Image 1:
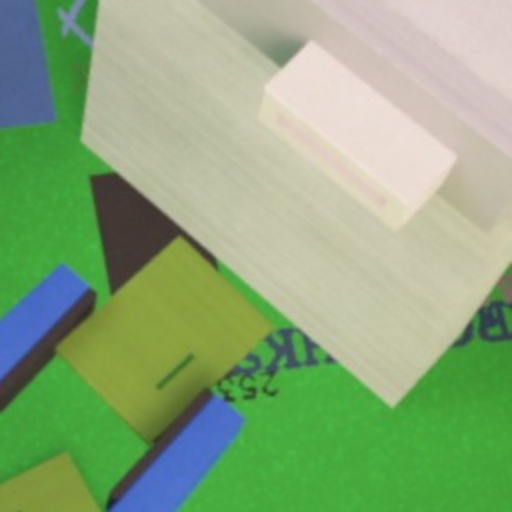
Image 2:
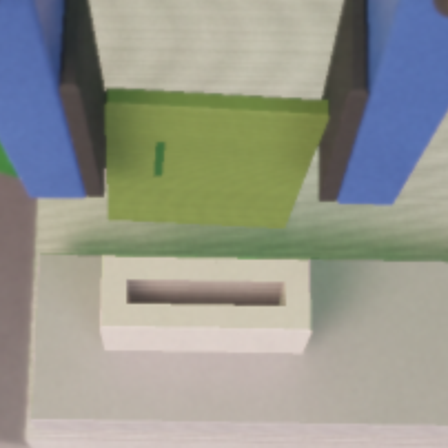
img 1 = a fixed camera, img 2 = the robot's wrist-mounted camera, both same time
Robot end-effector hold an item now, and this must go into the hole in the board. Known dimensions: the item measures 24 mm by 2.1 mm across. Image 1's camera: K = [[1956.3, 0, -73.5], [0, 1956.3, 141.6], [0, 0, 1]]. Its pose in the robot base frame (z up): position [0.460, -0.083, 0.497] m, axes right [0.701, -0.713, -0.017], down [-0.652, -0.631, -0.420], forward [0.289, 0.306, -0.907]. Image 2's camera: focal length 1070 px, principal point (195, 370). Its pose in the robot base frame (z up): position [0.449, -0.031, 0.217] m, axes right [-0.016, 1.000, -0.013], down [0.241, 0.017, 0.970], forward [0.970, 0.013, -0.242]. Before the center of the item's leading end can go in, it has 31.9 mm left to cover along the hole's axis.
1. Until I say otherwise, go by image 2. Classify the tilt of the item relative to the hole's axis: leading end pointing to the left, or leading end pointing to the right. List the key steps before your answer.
Leading end at (196, 217)
30 mm back along its center line: (216, 110)
If it were straight, that would be at (201, 112)
The difference has a component of 14.7 px to the right
At about 9.22 px/mm, that's 14.7 / 9.22 = 1.6 mm
Its tail end leans asin(1.6 / 30) = 3° that way, so its leading end points to the left
=> Left

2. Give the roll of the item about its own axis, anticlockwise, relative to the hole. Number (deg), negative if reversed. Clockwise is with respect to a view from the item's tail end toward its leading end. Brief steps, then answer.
Across its leading end, its midline runs from (108, 213) to (284, 222)
Matched to the hole, that would run from (108, 214) to (284, 221)
So it's rolled about 1° clockwise
=> -1

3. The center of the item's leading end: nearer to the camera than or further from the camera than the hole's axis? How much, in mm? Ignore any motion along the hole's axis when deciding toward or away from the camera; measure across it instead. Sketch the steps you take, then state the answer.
Image 2: leading end at (196, 217), hole at (206, 292)
Image 1: leading end at (226, 282), hole at (330, 160)
Let g be the gap along the axis, d the offset away from image 2's camera, and s the offset to the right in image 2
s ≈ -2.1 mm
In image 2 it looks 10.0 mm out along the axis: 0.31 g + 0.95 d + 0.02 s = 10.0
In image 1 it looks 28.9 mm out along the axis: 0.91 g + 0.42 d + 0.05 s = 28.9
Solving: g = 31.8 mm, d = 0.2 mm
=> Further, 0.2 mm
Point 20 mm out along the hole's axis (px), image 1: (260, 230)
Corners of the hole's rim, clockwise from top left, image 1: (278, 111), (387, 200), (382, 209), (274, 121)
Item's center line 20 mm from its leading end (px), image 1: (149, 353)
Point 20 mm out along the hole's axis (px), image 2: (209, 249)
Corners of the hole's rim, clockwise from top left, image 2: (126, 278), (285, 281), (285, 306), (126, 303)
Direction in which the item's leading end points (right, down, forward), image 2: [-0.07, 0.25, 0.97]
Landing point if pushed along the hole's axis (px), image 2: (193, 291)
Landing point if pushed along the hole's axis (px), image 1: (338, 167)
